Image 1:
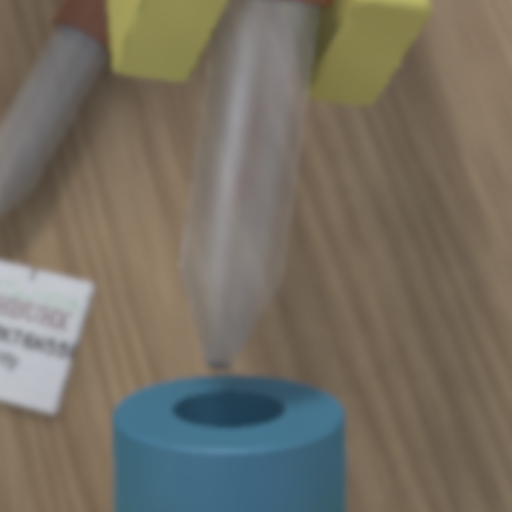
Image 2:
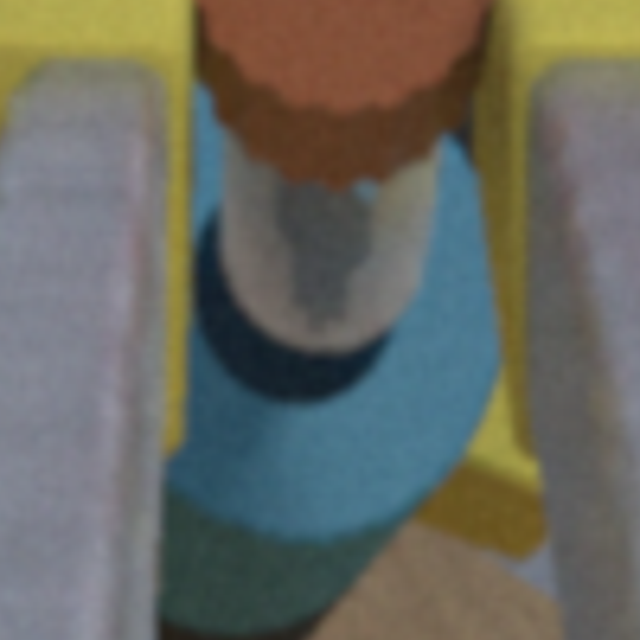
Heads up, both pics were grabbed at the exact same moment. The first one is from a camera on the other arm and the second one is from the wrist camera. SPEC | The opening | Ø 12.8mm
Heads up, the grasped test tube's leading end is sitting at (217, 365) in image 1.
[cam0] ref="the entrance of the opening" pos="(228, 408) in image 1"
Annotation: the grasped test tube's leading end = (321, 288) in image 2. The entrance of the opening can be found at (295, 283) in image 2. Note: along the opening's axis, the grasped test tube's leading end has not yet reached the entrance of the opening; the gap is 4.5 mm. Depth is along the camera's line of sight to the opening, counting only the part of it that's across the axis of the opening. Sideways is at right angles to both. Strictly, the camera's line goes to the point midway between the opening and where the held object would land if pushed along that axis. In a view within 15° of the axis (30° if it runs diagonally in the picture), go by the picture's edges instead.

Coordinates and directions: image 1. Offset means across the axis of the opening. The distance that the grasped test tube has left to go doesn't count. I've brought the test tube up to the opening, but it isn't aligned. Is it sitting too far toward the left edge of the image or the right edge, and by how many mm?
The left edge, 1.2 mm

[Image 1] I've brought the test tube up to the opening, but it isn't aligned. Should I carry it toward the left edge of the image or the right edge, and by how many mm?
The right edge, 1.2 mm

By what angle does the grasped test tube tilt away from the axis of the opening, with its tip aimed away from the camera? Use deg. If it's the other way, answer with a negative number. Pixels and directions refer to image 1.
-2

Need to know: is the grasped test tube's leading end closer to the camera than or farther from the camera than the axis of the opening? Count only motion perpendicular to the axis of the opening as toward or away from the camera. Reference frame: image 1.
Farther
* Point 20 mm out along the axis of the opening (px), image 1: (226, 229)
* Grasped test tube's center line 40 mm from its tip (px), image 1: (267, 13)
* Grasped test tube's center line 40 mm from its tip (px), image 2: (337, 39)
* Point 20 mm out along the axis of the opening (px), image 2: (358, 176)
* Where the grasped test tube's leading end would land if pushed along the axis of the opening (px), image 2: (307, 310)
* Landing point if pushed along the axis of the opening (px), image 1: (218, 405)
